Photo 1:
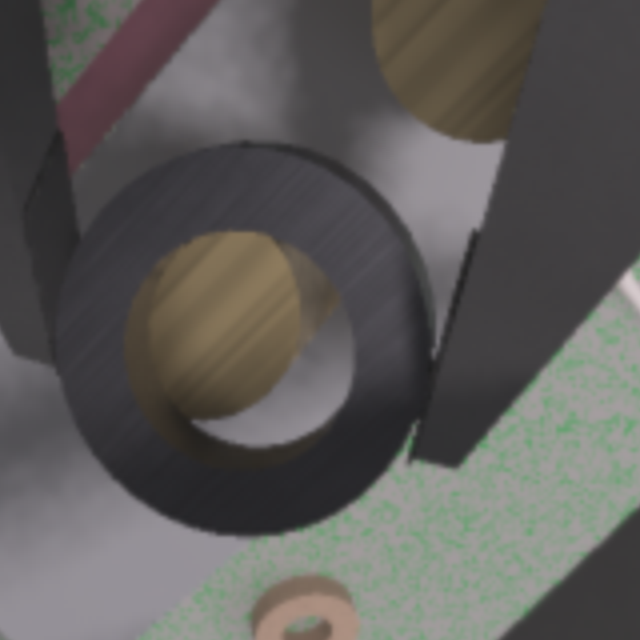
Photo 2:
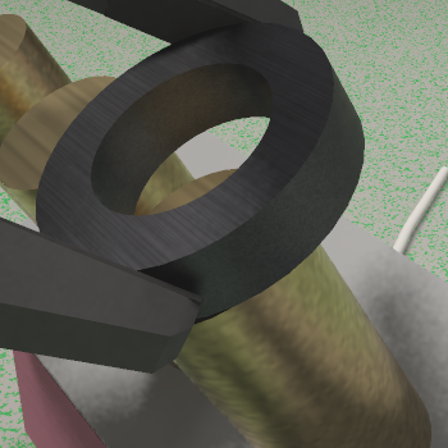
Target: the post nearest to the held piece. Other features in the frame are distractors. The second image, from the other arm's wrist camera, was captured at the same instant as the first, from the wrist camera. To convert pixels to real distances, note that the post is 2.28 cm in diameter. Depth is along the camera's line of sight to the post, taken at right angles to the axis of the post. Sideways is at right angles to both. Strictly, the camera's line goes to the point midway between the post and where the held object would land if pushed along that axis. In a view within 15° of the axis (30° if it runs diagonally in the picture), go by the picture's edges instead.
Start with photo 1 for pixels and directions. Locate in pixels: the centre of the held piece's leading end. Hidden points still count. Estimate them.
(255, 337)

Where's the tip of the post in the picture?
(195, 315)

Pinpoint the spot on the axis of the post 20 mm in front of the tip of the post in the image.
(147, 354)

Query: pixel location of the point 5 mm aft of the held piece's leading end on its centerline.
(245, 346)

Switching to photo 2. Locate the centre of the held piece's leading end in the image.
(218, 188)

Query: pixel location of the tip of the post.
(203, 243)

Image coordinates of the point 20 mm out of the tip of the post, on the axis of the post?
(114, 127)

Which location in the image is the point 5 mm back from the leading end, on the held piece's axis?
(199, 160)

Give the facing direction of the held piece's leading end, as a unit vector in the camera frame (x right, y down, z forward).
[0.39, 0.69, 0.61]

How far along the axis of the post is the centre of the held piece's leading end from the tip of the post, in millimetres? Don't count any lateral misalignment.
1.5 mm

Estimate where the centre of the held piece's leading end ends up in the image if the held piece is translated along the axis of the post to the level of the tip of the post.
(224, 196)

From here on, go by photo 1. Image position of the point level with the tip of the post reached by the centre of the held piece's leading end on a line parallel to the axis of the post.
(257, 334)

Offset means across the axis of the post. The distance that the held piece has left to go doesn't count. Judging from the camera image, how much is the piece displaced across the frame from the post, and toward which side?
6.8 mm toward the right

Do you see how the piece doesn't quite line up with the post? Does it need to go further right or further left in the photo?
It needs to go further left.

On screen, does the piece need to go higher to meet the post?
Yes

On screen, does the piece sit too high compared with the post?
No
